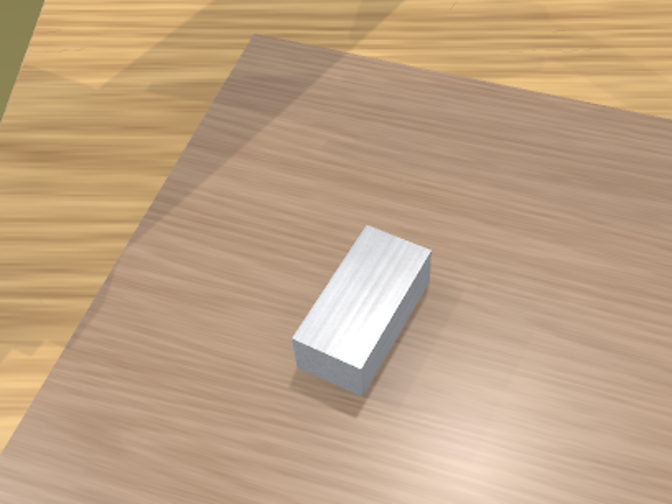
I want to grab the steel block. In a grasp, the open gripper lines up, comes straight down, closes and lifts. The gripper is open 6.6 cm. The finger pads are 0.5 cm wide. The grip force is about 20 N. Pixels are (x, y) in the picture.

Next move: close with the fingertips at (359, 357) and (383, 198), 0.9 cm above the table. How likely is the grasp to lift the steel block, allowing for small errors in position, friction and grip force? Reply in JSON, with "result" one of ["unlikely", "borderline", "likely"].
{"result": "unlikely"}
